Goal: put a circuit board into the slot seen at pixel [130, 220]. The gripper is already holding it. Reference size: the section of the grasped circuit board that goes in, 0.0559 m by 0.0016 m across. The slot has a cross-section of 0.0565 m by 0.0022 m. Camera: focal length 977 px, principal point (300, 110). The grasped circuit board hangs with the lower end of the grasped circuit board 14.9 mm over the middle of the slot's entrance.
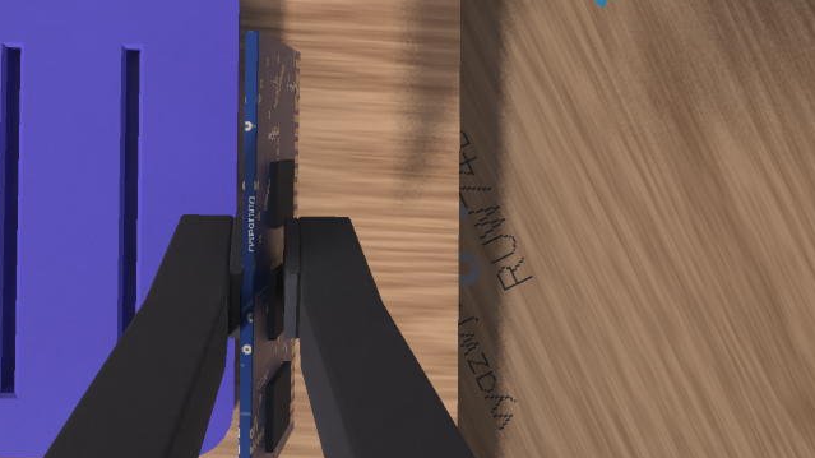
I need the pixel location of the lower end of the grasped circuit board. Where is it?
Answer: (291, 239)

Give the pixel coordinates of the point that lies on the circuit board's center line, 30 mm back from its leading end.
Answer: (251, 266)

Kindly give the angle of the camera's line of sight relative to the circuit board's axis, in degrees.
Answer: 11°

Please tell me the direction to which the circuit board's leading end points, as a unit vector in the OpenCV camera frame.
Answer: [0.15, 0.02, 0.99]

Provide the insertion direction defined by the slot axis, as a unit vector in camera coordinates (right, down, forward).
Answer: [-0.04, 0.02, 1.00]

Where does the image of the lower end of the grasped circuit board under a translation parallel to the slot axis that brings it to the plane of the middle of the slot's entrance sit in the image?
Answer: (289, 229)

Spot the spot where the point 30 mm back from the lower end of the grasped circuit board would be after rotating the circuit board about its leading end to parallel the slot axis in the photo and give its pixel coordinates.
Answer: (298, 266)

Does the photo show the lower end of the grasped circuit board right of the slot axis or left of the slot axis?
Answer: right

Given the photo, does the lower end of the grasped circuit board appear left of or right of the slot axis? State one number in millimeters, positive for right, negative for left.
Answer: 26.2

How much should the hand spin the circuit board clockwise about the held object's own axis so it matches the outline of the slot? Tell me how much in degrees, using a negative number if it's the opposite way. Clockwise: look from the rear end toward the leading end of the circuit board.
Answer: 0

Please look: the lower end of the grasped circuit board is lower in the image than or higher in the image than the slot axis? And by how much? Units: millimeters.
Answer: lower, 1.5 mm

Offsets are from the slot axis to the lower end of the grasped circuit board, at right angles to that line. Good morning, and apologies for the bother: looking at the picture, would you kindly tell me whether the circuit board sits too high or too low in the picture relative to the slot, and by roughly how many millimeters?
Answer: Too low, by 1.5 mm

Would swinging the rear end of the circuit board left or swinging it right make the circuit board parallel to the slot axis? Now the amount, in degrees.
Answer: right, 11°

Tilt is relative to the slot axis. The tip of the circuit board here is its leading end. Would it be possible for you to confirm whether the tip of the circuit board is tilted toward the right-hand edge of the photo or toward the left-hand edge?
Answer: It is tilted toward the right-hand edge.

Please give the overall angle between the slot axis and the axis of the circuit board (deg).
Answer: 11°
